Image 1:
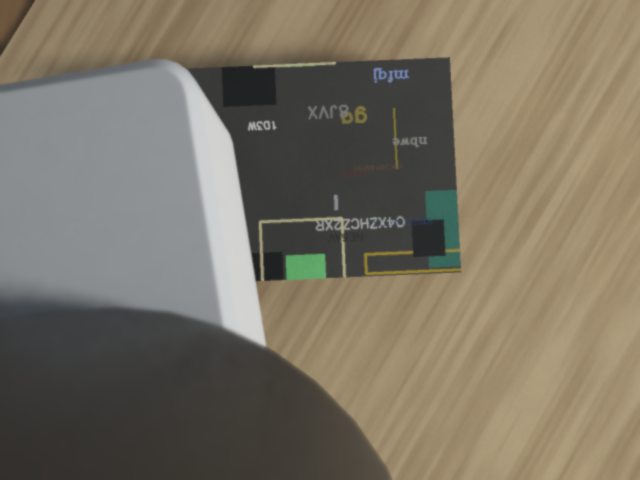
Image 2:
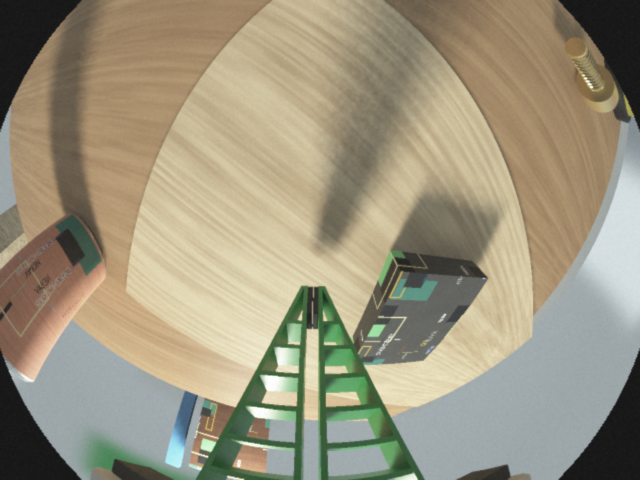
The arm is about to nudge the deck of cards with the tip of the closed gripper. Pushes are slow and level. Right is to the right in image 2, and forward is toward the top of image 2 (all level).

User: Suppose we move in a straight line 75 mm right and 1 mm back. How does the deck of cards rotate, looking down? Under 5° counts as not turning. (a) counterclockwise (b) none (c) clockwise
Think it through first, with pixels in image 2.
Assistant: The push goes from (313, 294) to (448, 288).
In image 2, it goes mostly right.
The center of mass is at (412, 320). Projected to the push's height, it's at (414, 324).
The push's line passes above the center of mass.
Pushing right, above the center of mass, turns it clockwise.
Answer: c

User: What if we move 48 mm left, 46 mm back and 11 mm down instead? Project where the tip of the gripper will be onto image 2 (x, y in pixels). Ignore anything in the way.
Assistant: (245, 328)

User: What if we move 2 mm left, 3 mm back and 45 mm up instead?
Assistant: (305, 387)
